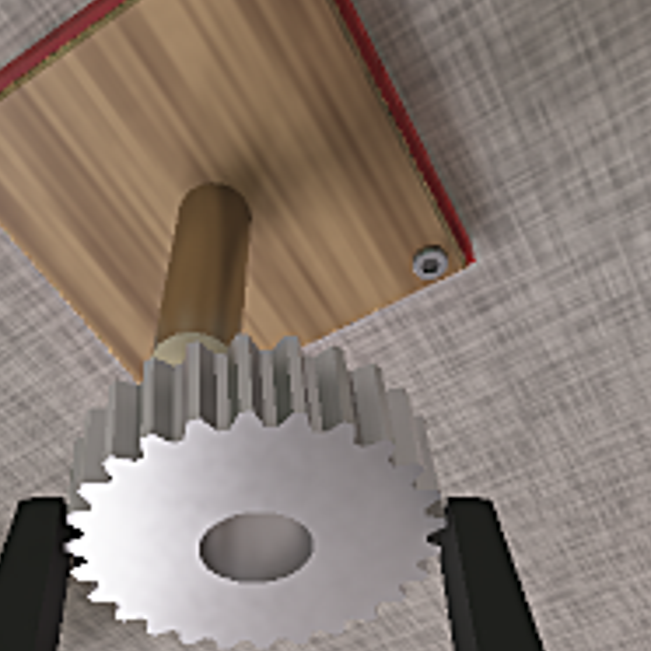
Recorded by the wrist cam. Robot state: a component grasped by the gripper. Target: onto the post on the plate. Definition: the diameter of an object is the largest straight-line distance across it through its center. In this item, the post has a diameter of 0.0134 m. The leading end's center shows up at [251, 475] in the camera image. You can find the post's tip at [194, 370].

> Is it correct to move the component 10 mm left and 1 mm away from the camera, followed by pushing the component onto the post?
No. Tilt the component's back end 5° left and 4° toward the camera, pivoting on its leading end. Then make that move, and push it straight on.
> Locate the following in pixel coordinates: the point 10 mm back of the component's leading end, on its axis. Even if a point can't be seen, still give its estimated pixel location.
[255, 533]
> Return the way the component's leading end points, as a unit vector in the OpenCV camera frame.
[-0.05, -0.79, 0.61]
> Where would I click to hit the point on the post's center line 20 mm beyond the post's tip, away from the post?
[182, 459]
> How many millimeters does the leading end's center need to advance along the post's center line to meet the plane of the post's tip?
23 mm
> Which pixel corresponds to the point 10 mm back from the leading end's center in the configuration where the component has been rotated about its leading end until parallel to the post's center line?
[248, 529]
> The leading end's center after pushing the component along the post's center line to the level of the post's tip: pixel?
[258, 369]
